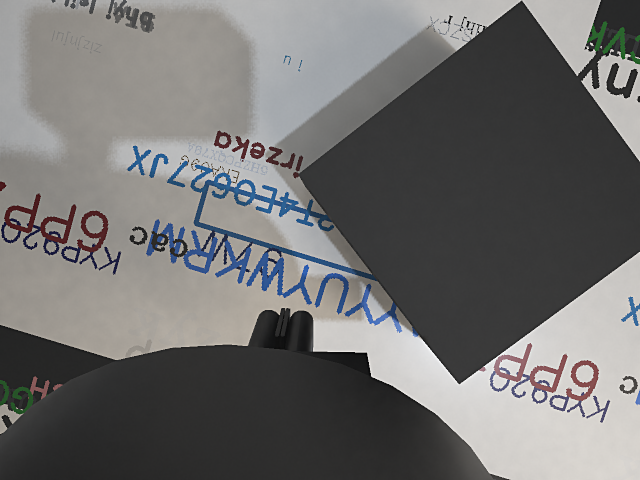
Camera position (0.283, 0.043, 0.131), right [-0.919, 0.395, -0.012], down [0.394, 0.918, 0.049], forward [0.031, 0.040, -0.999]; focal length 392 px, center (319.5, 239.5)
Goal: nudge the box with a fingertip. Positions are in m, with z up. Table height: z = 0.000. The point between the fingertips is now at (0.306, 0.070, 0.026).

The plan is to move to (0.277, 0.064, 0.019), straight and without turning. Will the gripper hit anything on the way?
Yes.

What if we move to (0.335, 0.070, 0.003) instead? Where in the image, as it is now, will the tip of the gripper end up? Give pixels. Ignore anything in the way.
(213, 356)

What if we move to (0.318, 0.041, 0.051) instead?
(166, 281)
